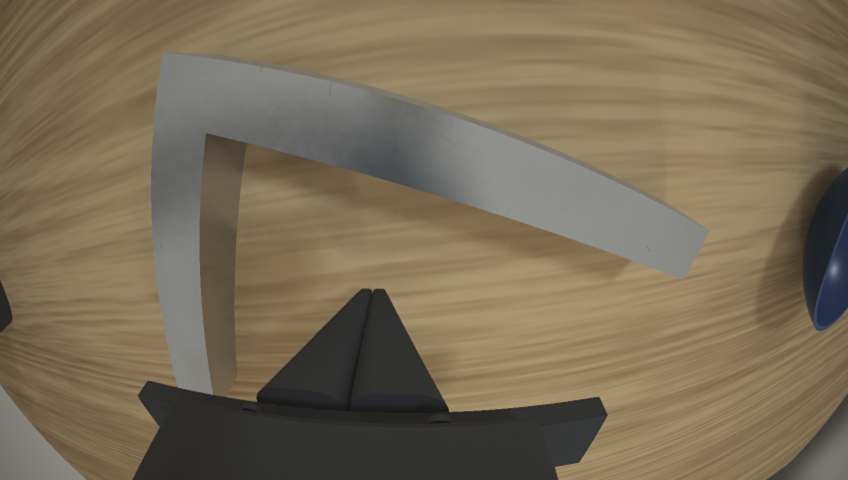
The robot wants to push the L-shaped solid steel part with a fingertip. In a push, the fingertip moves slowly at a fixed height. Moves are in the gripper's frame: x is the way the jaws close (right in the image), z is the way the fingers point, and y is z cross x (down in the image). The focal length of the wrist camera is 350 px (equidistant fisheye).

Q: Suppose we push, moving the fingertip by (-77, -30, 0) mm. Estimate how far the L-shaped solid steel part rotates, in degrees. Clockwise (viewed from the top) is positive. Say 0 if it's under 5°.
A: 10

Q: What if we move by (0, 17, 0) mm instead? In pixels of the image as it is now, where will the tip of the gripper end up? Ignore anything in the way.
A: (379, 348)

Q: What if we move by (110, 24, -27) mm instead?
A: (691, 388)

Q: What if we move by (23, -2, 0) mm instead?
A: (452, 301)

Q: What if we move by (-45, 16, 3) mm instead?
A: (259, 335)
